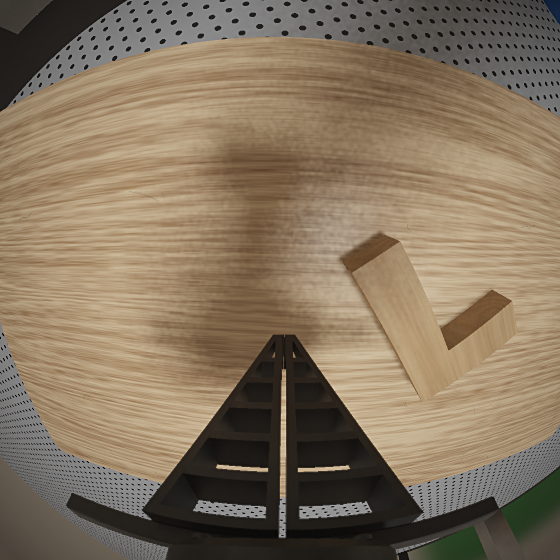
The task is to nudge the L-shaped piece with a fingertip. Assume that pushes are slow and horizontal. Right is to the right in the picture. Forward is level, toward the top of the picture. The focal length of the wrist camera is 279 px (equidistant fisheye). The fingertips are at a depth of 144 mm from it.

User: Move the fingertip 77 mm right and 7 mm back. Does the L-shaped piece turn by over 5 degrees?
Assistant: No.
